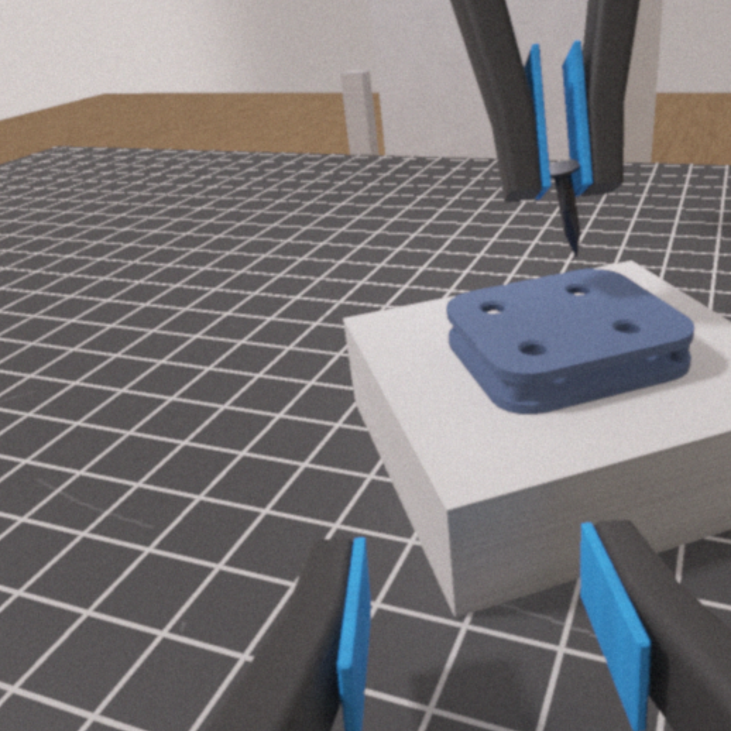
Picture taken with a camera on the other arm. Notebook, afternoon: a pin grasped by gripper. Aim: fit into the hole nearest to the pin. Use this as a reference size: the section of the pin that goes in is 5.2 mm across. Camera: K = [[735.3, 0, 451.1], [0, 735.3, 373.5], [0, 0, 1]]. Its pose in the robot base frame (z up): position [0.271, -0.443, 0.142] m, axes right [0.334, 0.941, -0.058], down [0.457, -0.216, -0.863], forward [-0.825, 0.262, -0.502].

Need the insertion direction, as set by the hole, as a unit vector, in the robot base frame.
[0.00, 0.00, -1.00]
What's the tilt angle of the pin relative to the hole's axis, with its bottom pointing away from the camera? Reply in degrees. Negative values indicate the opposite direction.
3
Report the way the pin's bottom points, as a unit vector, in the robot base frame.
[0.04, 0.18, -0.98]
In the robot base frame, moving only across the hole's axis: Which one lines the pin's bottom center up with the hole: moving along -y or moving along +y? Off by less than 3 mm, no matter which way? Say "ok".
ok
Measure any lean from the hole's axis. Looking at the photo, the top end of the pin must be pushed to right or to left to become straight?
right
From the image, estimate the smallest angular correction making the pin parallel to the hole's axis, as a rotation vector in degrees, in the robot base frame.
[-10, 2, 0]
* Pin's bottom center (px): (576, 256)
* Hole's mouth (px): (578, 289)
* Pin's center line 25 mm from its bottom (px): (563, 177)
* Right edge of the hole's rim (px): (590, 289)
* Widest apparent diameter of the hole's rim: 23 px
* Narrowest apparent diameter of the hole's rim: 9 px
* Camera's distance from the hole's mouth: 23.6 cm
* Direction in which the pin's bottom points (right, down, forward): [0.24, 0.83, 0.50]
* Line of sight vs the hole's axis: 66°
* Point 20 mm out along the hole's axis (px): (580, 227)
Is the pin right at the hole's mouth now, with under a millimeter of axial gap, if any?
No
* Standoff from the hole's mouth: 11 mm
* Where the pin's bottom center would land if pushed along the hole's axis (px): (575, 289)
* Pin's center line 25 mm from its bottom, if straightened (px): (578, 174)
